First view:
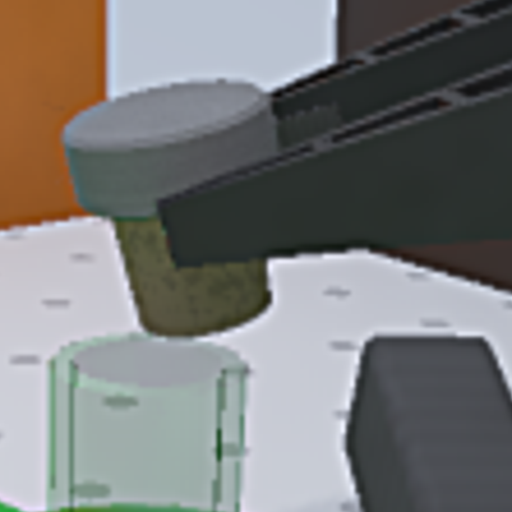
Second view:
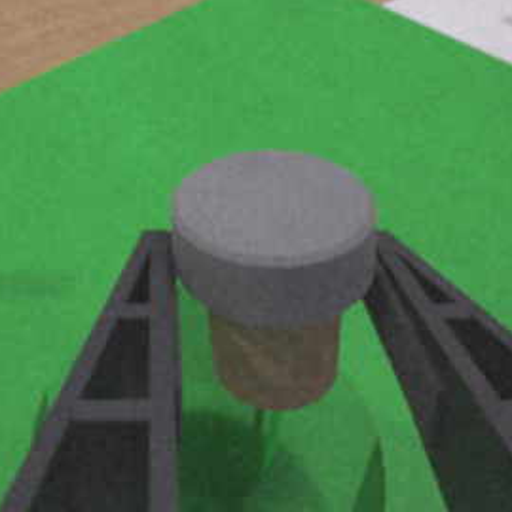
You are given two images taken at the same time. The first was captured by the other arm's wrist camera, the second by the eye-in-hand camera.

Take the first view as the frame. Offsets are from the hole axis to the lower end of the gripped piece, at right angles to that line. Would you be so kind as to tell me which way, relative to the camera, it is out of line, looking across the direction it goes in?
Away from the camera
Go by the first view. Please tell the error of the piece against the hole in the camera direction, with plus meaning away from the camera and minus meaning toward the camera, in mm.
+10.4 mm
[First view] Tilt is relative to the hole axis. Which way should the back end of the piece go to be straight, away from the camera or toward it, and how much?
Away from the camera, 6 degrees.
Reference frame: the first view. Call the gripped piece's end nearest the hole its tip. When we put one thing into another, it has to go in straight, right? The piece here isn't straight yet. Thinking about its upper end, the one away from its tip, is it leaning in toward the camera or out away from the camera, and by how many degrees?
In toward the camera, 6 degrees.
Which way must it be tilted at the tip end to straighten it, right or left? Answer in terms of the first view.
left
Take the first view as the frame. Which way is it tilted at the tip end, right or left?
right
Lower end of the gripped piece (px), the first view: (205, 309)
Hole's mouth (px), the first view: (148, 361)
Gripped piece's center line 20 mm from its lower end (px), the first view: (180, 187)
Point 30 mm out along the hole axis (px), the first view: (152, 162)
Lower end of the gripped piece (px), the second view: (274, 360)
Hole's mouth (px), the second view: (214, 329)
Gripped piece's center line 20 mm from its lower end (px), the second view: (272, 263)
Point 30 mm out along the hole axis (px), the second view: (224, 216)
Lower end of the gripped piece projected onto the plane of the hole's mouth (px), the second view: (271, 378)
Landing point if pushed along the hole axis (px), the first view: (204, 343)
